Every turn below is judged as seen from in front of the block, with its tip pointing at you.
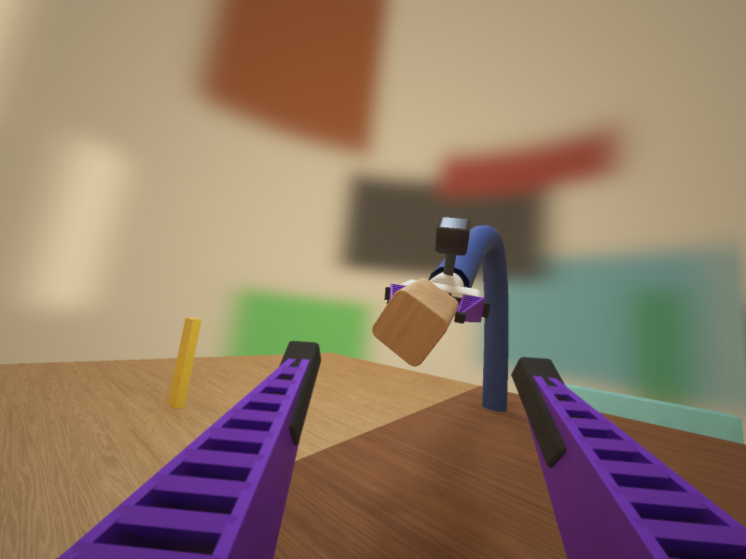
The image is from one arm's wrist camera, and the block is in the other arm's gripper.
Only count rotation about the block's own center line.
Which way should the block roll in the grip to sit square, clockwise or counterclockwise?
counterclockwise
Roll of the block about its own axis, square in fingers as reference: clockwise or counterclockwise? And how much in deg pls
28° clockwise
